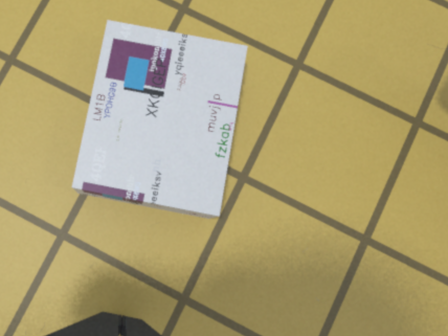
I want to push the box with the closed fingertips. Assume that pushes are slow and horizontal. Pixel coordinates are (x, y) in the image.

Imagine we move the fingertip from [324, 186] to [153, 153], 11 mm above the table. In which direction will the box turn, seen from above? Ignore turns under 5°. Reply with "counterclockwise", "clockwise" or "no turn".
clockwise
